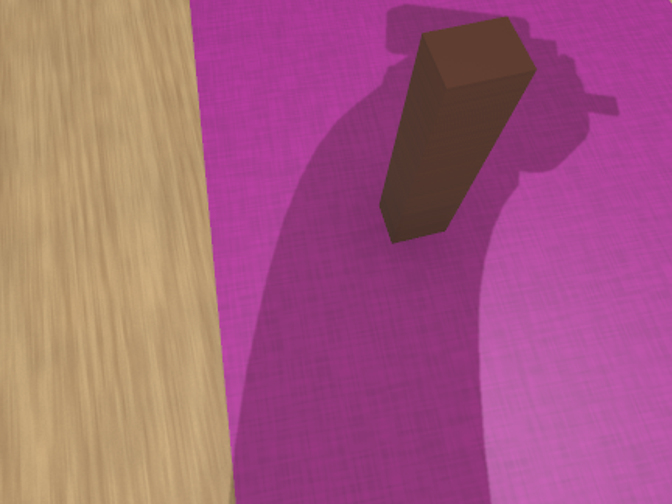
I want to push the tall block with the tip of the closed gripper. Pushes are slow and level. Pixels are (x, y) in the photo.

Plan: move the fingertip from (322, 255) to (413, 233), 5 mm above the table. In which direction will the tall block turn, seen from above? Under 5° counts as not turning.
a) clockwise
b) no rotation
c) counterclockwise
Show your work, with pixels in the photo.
In the photo, it goes mostly right.
The center of mass is at (436, 155). Projected to the push's height, it's at (413, 214).
The push's line passes below the center of mass.
Pushing right, below the center of mass, turns it counterclockwise.
Answer: c
